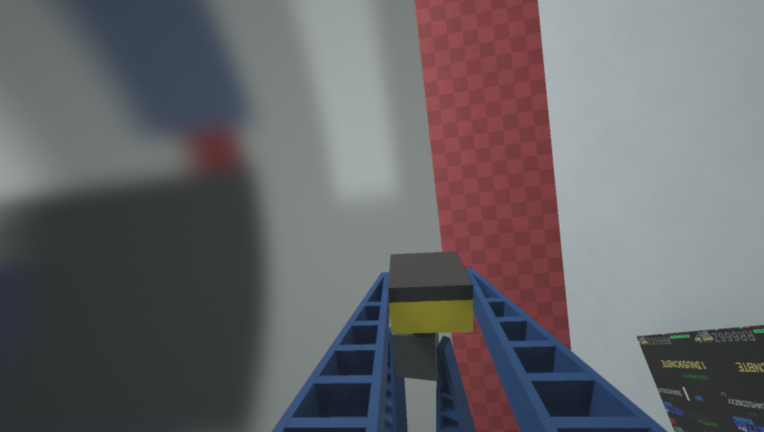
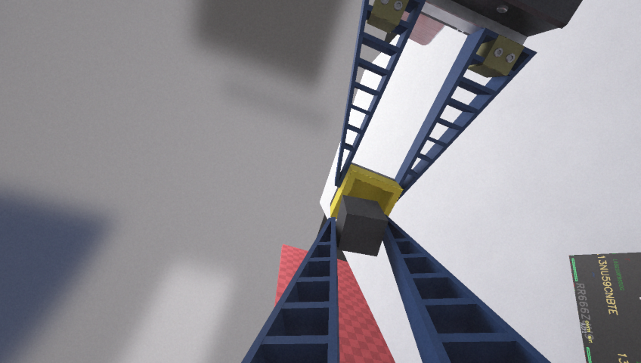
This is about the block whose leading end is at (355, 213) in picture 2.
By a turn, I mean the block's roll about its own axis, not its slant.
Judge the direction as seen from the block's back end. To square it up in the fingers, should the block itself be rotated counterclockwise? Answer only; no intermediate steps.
Yes

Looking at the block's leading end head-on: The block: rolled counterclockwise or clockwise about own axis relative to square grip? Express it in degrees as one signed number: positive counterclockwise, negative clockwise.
16

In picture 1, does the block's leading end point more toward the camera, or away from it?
Toward

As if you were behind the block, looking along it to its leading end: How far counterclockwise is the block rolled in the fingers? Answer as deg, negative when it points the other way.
-16

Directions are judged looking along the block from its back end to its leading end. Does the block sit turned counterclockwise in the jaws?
No
